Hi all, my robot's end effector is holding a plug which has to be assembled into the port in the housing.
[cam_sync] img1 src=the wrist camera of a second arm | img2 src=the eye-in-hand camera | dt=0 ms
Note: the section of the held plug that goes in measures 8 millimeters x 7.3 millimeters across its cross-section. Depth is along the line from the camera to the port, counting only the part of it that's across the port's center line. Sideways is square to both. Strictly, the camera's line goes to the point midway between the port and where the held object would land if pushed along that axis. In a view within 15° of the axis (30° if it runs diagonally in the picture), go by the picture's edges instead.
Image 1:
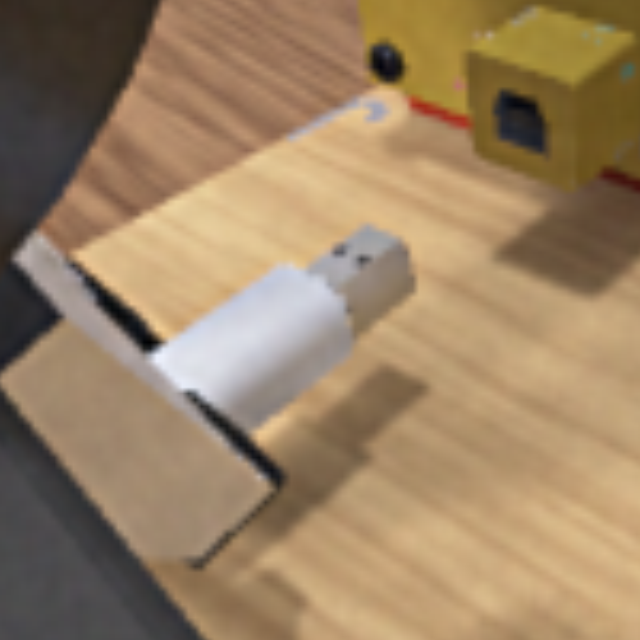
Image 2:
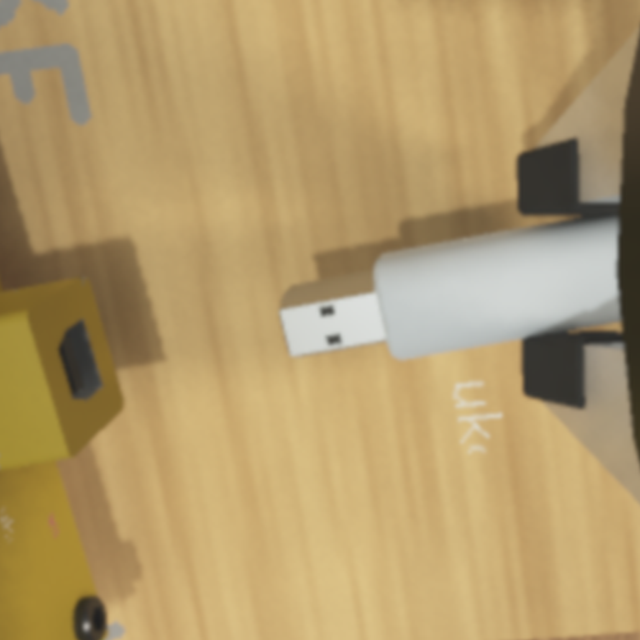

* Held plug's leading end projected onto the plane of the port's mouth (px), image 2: (106, 357)
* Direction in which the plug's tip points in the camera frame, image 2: [-0.98, 0.18, 0.11]
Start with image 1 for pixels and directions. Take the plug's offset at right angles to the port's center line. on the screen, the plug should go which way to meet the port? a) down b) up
b
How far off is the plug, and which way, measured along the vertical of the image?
3.8 mm toward the bottom
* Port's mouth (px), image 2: (79, 362)
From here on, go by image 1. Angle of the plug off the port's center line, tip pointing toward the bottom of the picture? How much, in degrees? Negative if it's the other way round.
0
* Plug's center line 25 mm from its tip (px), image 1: (225, 377)
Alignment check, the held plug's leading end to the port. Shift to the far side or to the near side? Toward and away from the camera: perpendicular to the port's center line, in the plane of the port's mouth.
Near side
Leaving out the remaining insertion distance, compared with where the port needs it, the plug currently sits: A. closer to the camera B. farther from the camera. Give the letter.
B
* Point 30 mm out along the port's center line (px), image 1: (353, 241)
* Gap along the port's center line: 23.4 mm
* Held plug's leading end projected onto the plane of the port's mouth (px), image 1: (513, 162)
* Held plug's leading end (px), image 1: (389, 255)
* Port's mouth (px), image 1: (520, 121)
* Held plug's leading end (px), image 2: (290, 324)
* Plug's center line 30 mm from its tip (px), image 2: (536, 280)
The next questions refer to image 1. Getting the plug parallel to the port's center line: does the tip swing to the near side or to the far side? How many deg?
0°
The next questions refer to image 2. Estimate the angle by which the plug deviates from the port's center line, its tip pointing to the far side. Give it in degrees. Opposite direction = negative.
0
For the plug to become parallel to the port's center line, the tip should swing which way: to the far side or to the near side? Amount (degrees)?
0°
